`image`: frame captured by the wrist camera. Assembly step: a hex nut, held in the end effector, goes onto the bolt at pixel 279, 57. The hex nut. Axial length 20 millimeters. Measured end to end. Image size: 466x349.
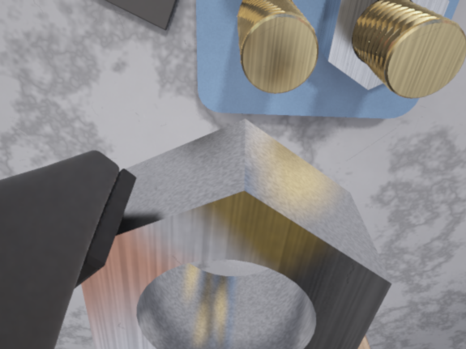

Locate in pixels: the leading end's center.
(231, 230)
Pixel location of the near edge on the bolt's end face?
(275, 17)
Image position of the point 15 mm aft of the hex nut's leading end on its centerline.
(227, 293)
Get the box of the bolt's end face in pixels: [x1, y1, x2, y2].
[243, 17, 316, 92]
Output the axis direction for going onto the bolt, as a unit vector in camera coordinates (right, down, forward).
[0.01, -0.63, 0.78]
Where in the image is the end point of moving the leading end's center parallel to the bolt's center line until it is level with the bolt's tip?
(231, 100)
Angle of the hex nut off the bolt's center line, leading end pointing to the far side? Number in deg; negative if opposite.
+6
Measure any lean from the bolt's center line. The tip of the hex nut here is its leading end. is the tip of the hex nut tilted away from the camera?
yes
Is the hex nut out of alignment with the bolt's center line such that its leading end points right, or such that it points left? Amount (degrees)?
1° right
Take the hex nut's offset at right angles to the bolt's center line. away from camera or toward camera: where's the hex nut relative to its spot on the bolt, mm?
away from camera, 10.6 mm
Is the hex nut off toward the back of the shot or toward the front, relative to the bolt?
Toward the back
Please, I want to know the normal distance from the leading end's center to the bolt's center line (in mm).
19.7
